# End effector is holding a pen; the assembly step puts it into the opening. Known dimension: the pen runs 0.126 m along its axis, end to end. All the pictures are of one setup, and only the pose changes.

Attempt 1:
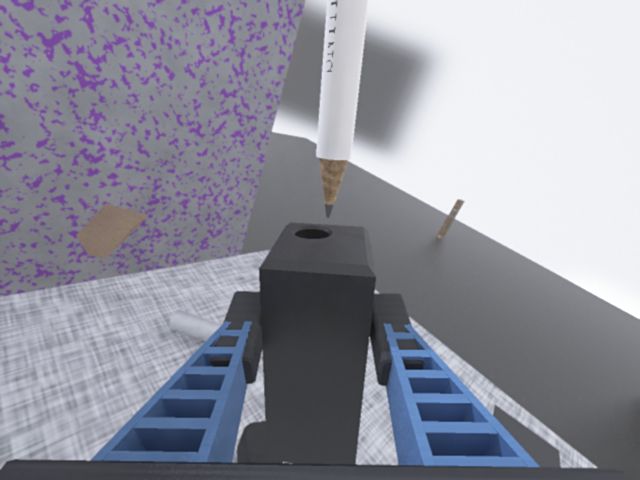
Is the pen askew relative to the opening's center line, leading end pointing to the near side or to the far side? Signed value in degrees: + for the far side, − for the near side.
+0.8
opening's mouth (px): (312, 231)

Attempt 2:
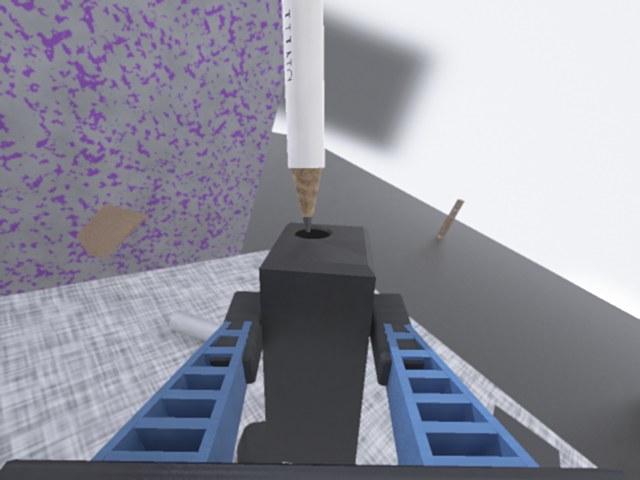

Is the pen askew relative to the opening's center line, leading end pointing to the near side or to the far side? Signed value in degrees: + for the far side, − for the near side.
-7.0
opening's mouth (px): (312, 231)

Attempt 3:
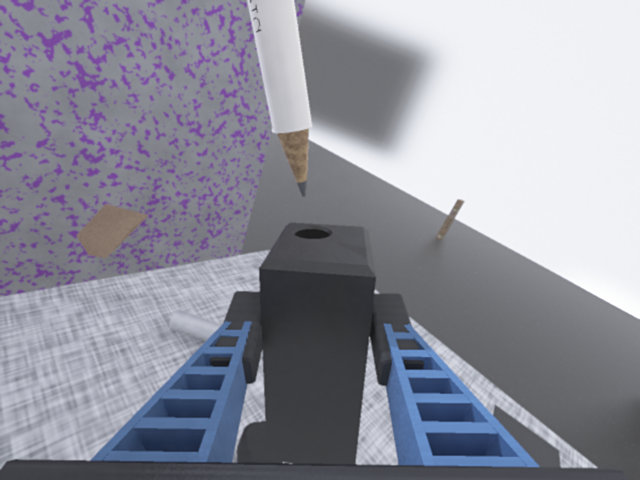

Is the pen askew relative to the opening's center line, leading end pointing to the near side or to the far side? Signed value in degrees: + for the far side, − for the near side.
+5.3
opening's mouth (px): (312, 231)
